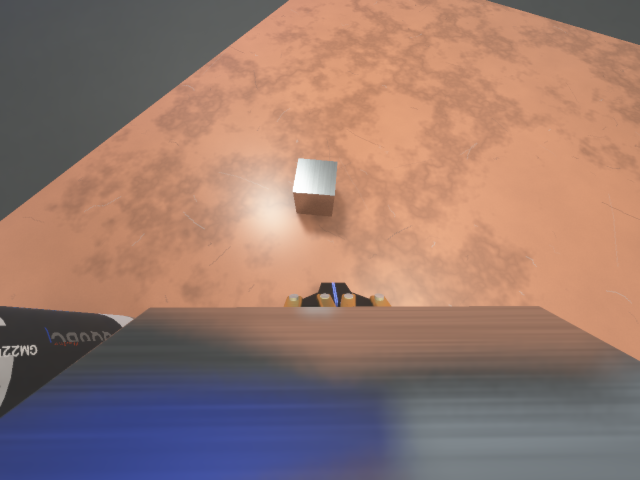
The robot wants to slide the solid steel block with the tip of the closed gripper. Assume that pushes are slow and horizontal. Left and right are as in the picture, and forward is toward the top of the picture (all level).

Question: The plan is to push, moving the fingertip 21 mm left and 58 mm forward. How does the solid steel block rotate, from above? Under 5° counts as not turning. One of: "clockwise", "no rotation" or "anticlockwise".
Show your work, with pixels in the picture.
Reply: The push goes from (333, 289) to (301, 204).
In the picture, it goes mostly up.
The center of mass is at (315, 188). Projected to the push's height, it's at (315, 195).
The push's line passes left of the center of mass.
Pushing up, left of the center of mass, turns it clockwise.
Answer: clockwise

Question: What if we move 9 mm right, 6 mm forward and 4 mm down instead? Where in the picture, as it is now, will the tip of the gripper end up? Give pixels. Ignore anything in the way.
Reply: (347, 280)
